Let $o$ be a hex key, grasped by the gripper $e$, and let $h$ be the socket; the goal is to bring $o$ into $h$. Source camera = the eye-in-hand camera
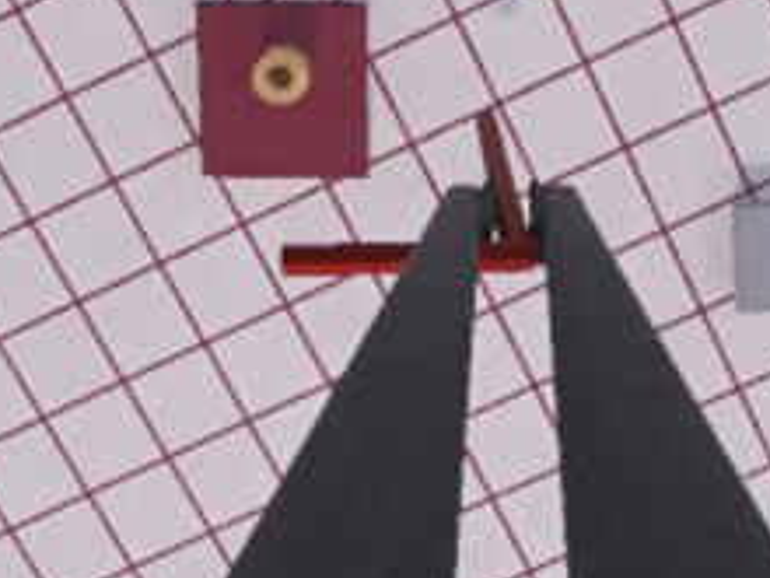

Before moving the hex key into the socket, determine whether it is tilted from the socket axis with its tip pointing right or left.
Left
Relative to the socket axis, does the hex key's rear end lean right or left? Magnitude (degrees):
3° right
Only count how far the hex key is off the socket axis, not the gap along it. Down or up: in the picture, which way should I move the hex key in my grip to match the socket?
up
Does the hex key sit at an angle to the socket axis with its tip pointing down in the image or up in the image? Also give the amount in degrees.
0°
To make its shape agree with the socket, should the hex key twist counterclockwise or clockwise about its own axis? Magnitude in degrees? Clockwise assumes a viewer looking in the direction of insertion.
Unclear from this view: somewhere between 9° clockwise and 27° counterclockwise. I'd look again from closer, or from another side.
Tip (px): [486, 120]
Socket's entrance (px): [279, 77]
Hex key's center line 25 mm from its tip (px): [495, 159]
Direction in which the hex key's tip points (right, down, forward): [-0.06, -0.23, 0.97]
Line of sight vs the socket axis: 13°
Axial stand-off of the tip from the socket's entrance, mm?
Hard to tell from nearly end-on: about 0 to 15 mm. A look from the side would help.
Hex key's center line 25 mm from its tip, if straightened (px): [485, 158]
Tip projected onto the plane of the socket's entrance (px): [486, 117]
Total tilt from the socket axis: 3°
